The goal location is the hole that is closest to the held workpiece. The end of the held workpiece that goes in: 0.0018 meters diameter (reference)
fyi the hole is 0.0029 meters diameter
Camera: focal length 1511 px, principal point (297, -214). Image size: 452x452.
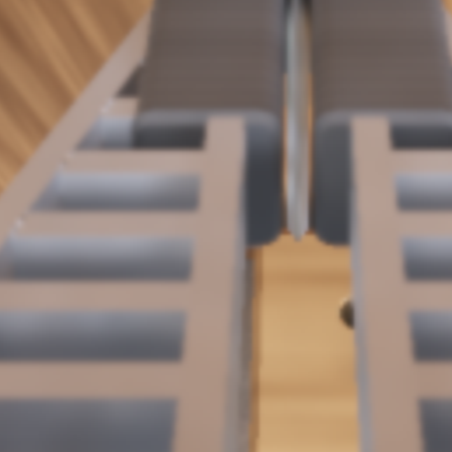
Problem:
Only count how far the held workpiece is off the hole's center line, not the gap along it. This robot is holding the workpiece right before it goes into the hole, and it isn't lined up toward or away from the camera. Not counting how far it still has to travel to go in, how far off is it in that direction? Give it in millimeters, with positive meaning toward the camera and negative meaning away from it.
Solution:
+1.4 mm
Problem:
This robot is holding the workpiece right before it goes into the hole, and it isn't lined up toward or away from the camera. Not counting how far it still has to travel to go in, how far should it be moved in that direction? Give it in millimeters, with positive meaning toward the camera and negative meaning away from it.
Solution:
-1.4 mm
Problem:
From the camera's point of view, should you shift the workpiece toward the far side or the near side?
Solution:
The far side
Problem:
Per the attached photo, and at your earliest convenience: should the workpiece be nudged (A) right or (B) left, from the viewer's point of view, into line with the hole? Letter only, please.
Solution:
A
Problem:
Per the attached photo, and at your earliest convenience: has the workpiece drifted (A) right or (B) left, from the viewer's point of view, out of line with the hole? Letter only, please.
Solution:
B
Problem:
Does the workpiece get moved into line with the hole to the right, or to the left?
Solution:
right
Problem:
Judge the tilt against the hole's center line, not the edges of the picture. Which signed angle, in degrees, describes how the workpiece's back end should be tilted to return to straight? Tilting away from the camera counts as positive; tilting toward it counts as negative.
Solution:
-8°
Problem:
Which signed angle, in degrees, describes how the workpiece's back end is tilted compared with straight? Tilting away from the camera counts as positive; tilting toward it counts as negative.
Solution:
+8°
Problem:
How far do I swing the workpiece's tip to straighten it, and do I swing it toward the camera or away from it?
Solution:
8°, away from the camera
